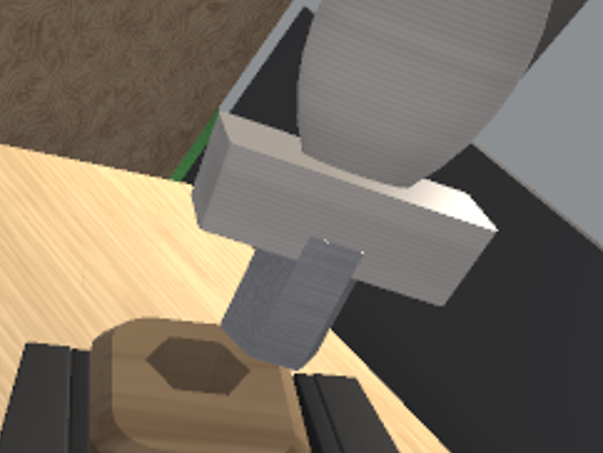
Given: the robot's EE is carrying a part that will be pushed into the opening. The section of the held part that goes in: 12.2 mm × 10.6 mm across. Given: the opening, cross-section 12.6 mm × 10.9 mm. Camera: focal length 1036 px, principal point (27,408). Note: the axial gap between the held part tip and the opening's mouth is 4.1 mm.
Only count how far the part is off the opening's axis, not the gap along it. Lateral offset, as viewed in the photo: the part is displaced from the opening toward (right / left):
Right
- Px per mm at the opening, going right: 8.5
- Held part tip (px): (266,342)
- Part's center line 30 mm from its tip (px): (392,97)
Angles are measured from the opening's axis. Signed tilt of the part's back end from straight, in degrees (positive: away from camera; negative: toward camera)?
+7°
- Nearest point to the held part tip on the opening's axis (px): (204,336)
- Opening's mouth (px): (197,364)
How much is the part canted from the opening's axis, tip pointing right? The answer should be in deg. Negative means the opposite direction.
-11
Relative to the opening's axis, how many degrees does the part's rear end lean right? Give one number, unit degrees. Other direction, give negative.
11
